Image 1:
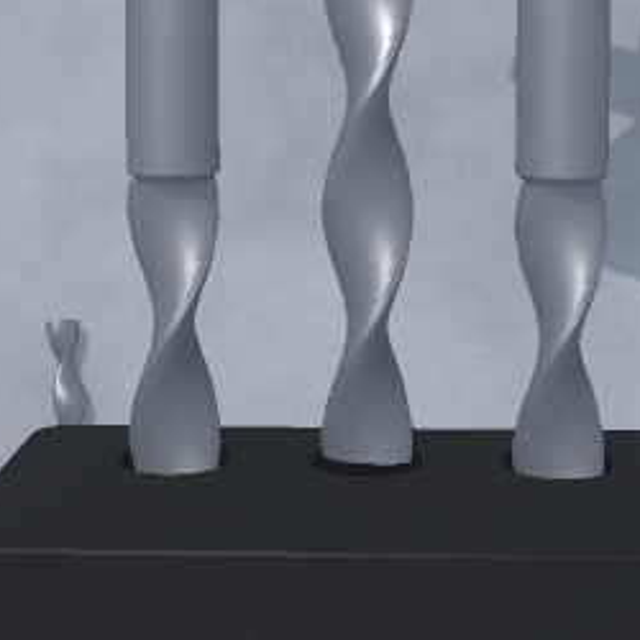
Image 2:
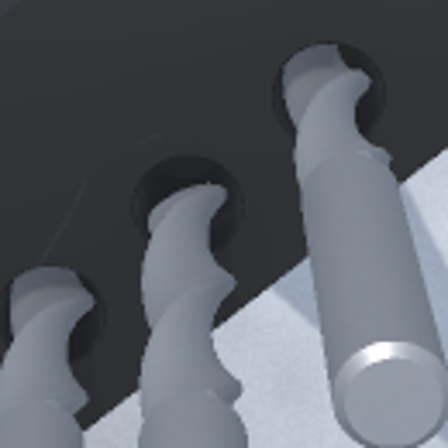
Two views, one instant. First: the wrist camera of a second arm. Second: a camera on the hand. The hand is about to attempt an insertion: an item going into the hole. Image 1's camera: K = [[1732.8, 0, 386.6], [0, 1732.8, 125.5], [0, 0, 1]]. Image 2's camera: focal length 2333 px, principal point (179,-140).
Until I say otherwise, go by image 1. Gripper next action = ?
It's lined up and straight, so guide it straight in.
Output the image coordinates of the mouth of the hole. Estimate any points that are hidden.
(365,459)
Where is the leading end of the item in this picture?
(366,457)
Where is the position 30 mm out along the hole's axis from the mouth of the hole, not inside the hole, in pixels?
(367,30)
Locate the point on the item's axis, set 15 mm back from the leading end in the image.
(367,245)
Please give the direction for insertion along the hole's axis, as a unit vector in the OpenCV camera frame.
[0.00, 1.00, 0.09]
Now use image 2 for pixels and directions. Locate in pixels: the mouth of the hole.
(188,207)
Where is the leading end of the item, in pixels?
(186,208)
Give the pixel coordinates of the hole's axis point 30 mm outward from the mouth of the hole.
(193,391)
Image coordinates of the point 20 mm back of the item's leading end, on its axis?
(189,322)
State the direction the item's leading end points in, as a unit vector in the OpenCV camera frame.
[-0.01, -0.23, 0.97]
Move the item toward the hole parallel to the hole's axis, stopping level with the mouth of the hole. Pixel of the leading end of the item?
(186,207)
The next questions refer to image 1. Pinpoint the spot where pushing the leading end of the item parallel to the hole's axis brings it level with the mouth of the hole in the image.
(366,459)
